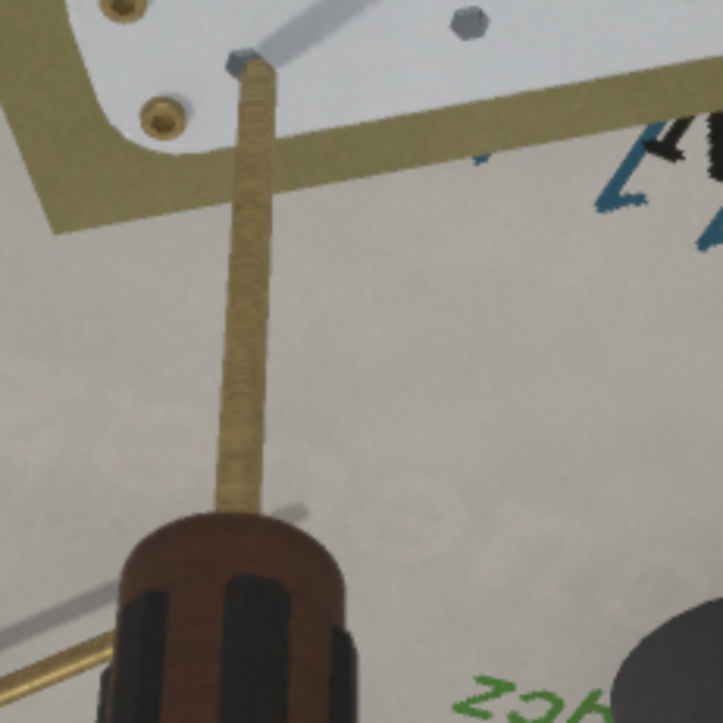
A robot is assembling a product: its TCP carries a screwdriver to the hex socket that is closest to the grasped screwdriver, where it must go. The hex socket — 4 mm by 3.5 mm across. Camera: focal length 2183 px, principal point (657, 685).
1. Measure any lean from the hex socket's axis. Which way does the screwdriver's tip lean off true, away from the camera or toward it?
Away
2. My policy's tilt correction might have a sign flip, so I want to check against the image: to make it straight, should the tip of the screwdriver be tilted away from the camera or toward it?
The tip should be tilted toward the camera.
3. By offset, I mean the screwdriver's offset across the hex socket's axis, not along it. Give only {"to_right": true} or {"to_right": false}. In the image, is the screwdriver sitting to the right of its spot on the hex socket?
{"to_right": true}
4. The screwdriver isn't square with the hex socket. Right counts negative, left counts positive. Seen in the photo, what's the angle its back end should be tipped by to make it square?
-4°
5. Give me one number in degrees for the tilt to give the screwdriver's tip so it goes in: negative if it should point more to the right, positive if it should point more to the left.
+4°
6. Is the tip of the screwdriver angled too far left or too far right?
Too far right
